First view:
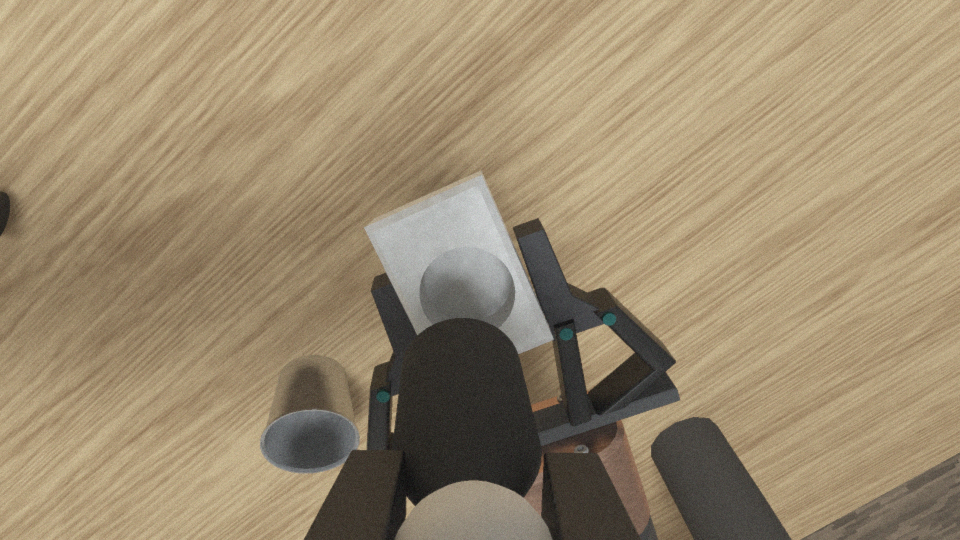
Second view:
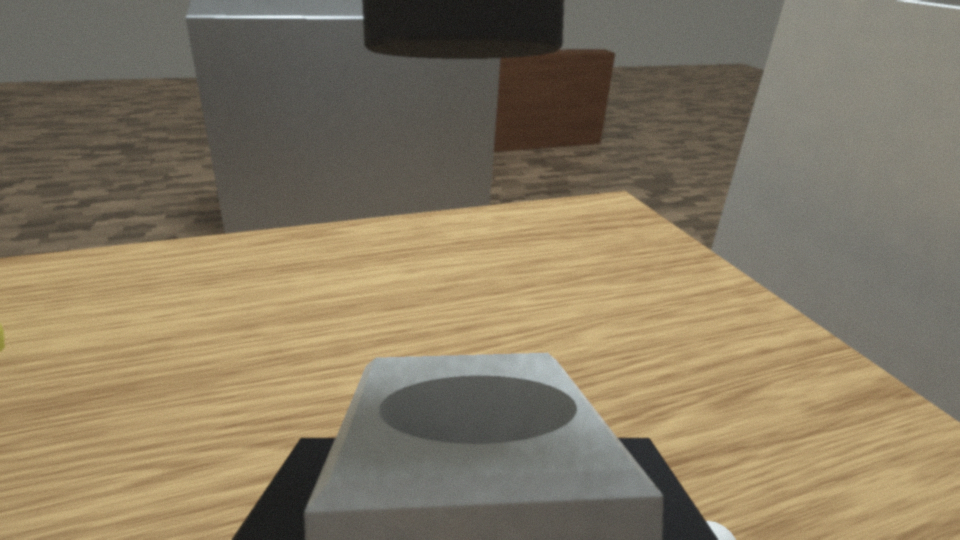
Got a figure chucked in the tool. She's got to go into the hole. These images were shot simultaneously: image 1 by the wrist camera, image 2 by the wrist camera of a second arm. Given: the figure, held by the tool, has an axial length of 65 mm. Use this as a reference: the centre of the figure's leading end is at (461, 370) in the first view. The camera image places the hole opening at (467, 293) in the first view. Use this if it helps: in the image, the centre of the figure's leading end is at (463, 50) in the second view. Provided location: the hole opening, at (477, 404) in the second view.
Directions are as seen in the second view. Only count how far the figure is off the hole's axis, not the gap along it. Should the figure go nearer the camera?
No
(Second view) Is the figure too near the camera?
Yes
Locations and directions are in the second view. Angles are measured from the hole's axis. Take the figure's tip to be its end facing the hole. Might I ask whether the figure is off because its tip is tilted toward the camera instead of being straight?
No
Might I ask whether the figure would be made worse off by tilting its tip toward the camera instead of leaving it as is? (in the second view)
No
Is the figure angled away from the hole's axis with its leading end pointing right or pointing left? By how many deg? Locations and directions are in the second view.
0°
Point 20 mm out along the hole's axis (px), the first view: (465, 314)
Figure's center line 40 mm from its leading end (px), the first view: (469, 500)
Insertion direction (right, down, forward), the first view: [0.01, -0.24, 0.97]
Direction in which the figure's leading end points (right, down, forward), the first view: [-0.05, -0.37, 0.93]
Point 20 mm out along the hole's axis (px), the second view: (476, 272)
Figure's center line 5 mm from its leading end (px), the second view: (463, 11)
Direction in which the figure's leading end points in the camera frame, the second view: [0.00, 0.97, 0.26]
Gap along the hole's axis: 50.9 mm
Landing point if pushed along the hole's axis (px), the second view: (468, 410)
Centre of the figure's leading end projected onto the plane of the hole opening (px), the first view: (466, 303)
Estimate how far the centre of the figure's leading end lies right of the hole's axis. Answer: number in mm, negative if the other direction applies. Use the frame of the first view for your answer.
-0.1
